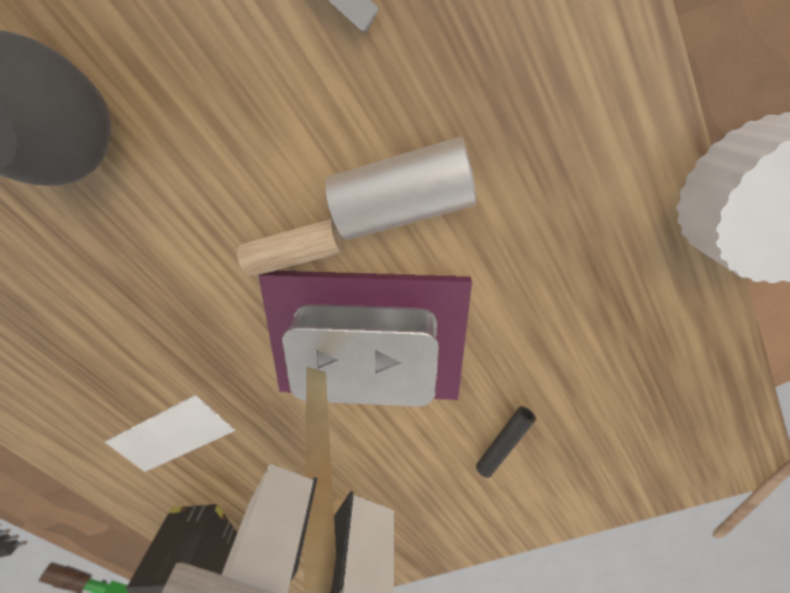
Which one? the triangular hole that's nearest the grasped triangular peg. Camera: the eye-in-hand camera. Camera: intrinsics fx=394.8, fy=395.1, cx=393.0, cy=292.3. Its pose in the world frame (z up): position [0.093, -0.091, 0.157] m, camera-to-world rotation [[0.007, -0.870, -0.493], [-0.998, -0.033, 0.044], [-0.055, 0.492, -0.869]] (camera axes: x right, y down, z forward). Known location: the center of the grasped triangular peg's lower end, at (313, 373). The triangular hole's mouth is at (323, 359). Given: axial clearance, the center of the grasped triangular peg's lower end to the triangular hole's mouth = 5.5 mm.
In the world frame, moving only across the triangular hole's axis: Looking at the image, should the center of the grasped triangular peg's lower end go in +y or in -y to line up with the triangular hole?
-y
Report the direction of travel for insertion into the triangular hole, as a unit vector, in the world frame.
[0.00, 0.00, -1.00]
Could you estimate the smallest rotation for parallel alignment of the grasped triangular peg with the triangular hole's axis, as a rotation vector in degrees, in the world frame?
[-14, 0, 0]
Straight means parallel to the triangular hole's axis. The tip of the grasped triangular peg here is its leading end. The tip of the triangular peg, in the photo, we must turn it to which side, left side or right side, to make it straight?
right
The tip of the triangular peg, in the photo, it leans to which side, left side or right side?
left
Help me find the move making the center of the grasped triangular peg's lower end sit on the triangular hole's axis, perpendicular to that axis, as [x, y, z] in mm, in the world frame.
[3.2, -3.3, 0.0]
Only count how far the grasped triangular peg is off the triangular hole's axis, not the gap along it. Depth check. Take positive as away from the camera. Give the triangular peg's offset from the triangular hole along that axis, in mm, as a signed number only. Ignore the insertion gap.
+4.1
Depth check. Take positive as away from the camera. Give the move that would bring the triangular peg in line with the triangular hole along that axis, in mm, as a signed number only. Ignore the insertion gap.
-4.1
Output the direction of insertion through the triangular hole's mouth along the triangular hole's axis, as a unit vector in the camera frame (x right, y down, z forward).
[0.05, -0.49, 0.87]
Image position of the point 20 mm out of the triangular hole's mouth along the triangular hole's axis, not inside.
(313, 392)
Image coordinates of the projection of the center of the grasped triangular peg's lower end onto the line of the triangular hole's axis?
(321, 368)
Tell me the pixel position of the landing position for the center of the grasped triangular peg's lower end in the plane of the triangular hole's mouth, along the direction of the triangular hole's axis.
(316, 365)
